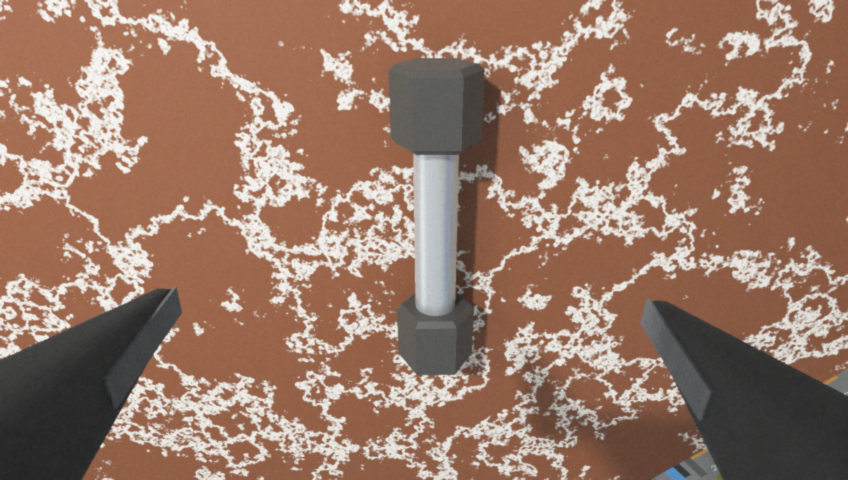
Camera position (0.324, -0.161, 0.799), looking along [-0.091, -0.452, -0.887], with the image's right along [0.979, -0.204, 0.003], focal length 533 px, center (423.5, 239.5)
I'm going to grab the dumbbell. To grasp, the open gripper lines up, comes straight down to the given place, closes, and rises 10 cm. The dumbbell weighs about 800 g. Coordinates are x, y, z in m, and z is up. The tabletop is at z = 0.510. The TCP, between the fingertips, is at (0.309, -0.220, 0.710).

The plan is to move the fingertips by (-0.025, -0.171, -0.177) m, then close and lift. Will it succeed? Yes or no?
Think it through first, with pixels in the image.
Open fingertips: (363, 370) and (507, 373)
Their height above the table: 0.023 m
Way in: clear.
Between the pads: nothing. They close 0.006 m to the side of it.
Answer: No

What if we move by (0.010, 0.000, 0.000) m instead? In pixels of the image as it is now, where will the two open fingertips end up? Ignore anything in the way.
(227, 291) and (693, 302)

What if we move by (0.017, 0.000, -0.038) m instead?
(301, 205) and (656, 215)
